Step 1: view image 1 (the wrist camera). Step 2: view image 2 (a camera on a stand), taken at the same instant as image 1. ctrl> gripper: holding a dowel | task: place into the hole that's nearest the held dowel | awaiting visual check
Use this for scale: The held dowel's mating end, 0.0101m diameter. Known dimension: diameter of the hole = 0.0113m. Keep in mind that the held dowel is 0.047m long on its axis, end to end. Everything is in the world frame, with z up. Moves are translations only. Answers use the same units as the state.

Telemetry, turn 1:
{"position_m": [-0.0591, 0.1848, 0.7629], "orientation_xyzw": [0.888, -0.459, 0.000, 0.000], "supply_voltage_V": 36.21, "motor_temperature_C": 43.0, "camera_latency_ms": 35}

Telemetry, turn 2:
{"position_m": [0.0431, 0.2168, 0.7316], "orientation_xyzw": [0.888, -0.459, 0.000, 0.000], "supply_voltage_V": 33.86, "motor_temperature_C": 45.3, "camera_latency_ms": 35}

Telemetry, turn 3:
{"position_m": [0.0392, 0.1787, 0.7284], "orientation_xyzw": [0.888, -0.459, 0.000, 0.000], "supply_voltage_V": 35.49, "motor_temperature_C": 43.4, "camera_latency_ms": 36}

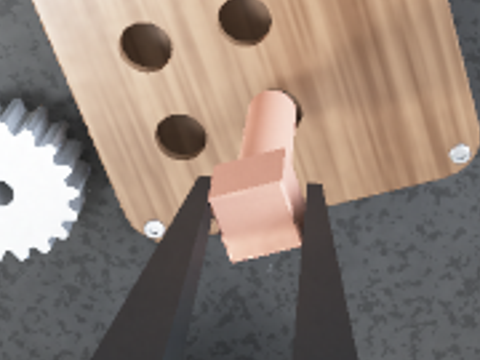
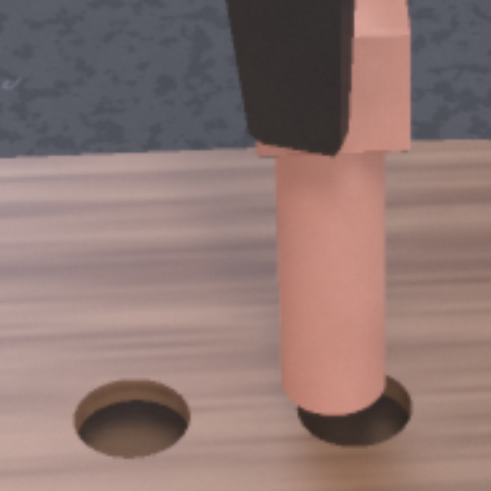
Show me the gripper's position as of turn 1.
[-0.0591, 0.1848, 0.7629]
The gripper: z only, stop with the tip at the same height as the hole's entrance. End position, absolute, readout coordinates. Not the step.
[0.0392, 0.1787, 0.7261]
